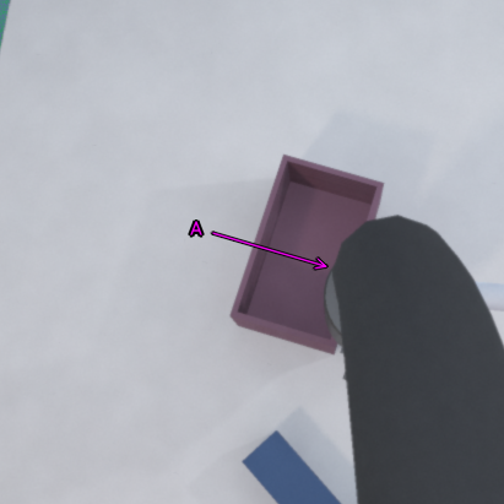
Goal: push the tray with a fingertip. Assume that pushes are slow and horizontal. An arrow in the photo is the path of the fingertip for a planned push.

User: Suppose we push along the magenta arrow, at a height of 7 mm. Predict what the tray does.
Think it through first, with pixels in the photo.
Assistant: The push goes from [212, 233] to [325, 266].
In the photo, it goes mostly right.
The center of mass is at [309, 258].
The push's line passes through the center of mass.
Pushing right, through the center of mass, slides it with almost no turn.
Answer: It slides along with almost no turn.
